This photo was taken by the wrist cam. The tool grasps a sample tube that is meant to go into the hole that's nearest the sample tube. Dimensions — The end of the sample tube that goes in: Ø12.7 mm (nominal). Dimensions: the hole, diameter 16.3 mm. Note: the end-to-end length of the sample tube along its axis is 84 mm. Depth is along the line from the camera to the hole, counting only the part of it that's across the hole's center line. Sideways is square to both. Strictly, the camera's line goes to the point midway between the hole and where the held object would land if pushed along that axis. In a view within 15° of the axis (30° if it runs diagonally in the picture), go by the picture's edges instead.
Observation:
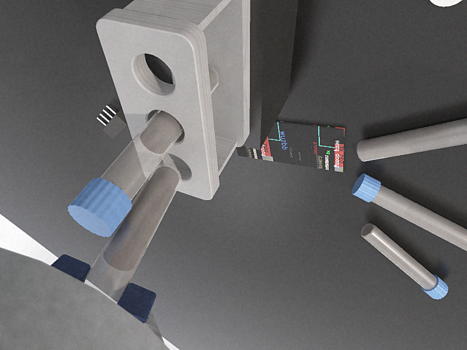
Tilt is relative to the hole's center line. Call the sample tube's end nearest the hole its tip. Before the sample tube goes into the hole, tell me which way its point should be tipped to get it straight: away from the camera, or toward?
Toward
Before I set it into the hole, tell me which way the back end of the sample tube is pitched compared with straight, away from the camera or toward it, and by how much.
Toward the camera by 15°
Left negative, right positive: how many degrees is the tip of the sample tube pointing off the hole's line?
-4°
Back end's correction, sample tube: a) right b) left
b
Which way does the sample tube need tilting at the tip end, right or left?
Right
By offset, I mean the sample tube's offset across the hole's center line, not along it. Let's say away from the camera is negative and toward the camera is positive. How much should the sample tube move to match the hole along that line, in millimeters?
-1.3 mm
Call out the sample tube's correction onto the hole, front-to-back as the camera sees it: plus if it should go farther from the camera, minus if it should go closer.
+1.3 mm
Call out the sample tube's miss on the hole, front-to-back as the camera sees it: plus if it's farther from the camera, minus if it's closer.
-1.3 mm
